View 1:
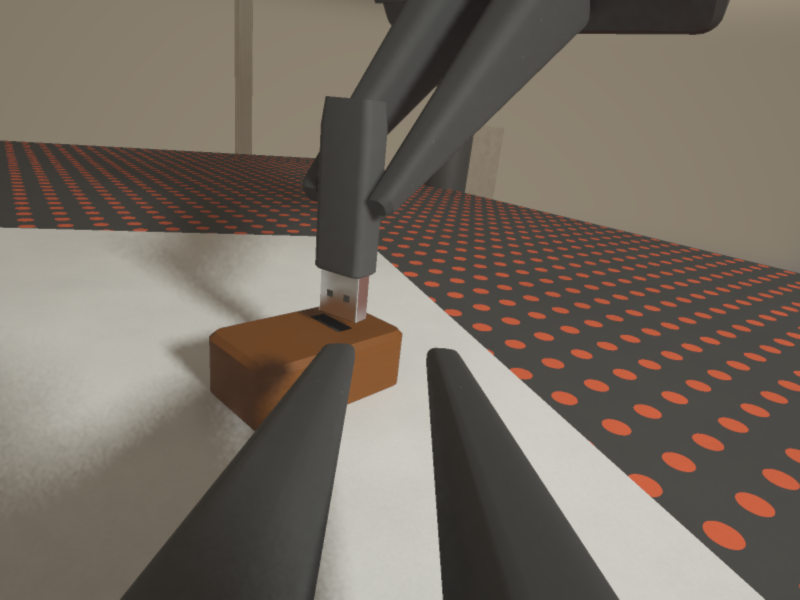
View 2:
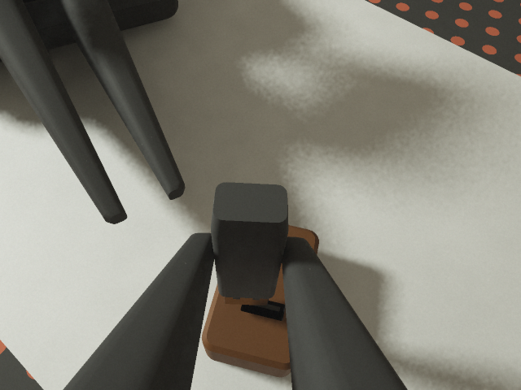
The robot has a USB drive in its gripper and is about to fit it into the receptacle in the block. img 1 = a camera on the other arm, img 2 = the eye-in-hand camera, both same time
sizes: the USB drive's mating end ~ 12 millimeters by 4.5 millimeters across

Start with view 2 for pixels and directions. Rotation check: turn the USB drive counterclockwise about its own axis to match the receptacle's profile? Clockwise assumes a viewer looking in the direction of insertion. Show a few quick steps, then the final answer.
Across its tip, its midline runs from (225, 296) to (267, 298)
Matched to the receptacle, that would run from (225, 292) to (267, 302)
So it's rolled about 12° counterclockwise
=> No

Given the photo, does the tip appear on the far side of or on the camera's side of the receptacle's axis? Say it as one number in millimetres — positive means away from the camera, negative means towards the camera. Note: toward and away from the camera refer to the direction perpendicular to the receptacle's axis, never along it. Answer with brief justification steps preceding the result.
View 2: tip at (246, 297), receptacle at (263, 307)
View 1: tip at (342, 314), receptacle at (330, 322)
Let g be the gap along the axis, d the offset away from view 2's camera, and s the offset to the right in view 2
s ≈ -5.1 mm
In view 2 it looks 2.0 mm out along the axis: 0.28 g + 0.96 d + 0.07 s = 2.0
In view 1 it looks 2.2 mm out along the axis: 0.92 g - 0.28 d + 0.26 s = 2.2
Solving: g = 4.2 mm, d = 1.2 mm
=> 1.2

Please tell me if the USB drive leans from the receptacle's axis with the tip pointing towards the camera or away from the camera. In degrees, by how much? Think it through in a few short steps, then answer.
If it were straight, the USB drive would be seen about 17° from end-on
It's seen about 18° from end-on
Its upper end leans 18 - 17 = 1° away from the camera, so its tip points towards the camera
=> Towards, 1°

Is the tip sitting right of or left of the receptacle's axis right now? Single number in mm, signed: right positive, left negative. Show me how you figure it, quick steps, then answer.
Tip at (246, 297), receptacle at (263, 307)
Gap along the axis ≈ 4.1 mm
Pushed straight in, it lands at (246, 301)
Its miss has a component of 17.6 px left
Scale that way ≈ 3.45 px/mm
Offset = 17.6 / 3.45 = 5.1 mm
=> -5.1

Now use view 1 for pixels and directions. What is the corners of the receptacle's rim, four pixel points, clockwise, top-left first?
(309, 316), (323, 313), (352, 328), (338, 332)

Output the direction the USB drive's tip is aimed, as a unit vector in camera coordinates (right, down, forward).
[-0.10, 0.94, 0.34]

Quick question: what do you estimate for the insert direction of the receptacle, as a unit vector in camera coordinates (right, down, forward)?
[-0.11, 0.94, 0.32]

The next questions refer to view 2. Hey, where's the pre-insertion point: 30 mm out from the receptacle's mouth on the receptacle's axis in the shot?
(269, 269)

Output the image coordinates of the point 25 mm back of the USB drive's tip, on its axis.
(248, 262)

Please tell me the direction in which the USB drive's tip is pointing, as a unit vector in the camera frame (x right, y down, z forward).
[-0.04, 0.53, 0.84]

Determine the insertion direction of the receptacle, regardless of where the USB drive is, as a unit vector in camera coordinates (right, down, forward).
[-0.04, 0.52, 0.85]

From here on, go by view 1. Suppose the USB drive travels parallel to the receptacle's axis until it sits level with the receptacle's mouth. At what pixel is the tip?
(341, 329)

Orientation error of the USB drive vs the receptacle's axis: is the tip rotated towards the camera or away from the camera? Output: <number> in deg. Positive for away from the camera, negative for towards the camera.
1
